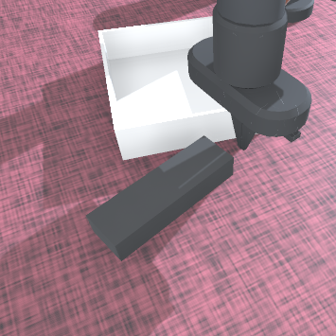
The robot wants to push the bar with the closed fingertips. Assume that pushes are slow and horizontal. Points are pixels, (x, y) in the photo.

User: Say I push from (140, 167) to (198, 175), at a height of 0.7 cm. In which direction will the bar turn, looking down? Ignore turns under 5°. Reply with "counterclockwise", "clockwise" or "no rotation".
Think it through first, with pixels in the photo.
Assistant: In the photo, it goes mostly right.
The center of mass is at (166, 193).
The push's line passes above the center of mass.
Pushing right, above the center of mass, turns it clockwise.
Answer: clockwise
